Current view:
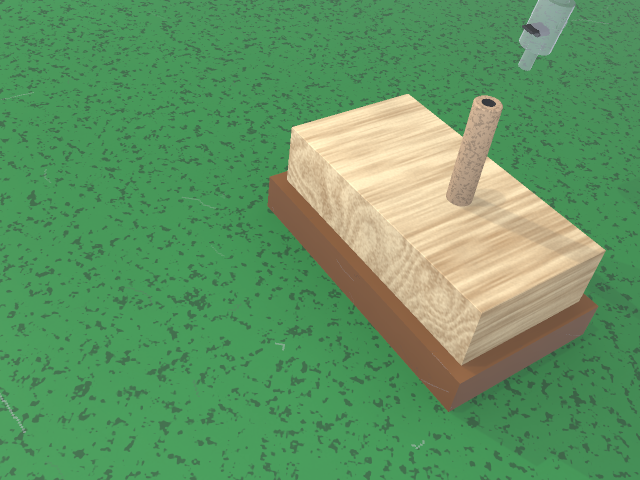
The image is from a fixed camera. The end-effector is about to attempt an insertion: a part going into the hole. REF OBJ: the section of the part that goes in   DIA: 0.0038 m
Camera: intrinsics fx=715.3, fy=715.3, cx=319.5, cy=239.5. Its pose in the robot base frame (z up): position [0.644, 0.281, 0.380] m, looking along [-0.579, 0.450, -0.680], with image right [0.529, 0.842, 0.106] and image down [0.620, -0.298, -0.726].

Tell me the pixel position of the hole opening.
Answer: (488, 102)
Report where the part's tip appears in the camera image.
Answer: (524, 67)
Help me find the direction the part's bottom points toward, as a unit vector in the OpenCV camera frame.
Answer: [-0.23, 0.68, 0.70]
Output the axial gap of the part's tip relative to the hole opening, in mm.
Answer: 5.5
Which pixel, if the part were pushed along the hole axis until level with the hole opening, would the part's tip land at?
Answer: (518, 83)
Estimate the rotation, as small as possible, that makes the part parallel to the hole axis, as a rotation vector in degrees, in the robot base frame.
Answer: [5, -6, 0]
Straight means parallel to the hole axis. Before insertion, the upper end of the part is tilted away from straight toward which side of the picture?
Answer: Right
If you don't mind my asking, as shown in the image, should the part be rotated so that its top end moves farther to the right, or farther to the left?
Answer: Its top end should move 7° farther to the left.
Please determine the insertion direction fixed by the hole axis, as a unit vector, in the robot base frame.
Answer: [0.00, 0.00, -1.00]
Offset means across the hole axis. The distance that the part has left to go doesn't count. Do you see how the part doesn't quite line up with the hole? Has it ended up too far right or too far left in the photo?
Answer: It's ended up too far right.
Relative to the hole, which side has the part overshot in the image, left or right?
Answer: Right
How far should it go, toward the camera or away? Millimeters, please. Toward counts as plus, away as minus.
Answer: +15.7 mm
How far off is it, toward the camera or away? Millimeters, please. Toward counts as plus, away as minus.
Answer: -15.7 mm
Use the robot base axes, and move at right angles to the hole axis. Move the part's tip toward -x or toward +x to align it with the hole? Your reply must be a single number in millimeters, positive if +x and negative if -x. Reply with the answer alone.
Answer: 4.6
